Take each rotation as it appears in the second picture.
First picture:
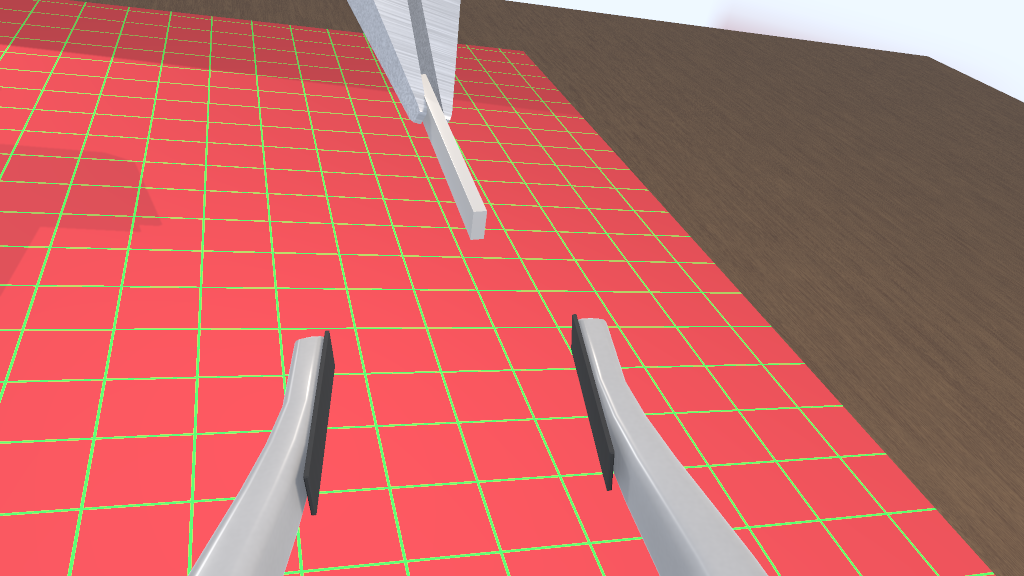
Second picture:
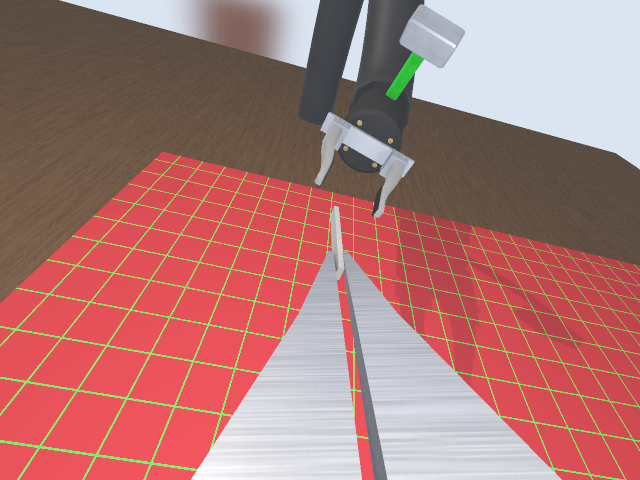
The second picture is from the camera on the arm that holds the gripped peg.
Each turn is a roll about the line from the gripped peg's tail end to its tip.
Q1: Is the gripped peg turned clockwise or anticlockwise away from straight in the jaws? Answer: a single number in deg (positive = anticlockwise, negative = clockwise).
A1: -20
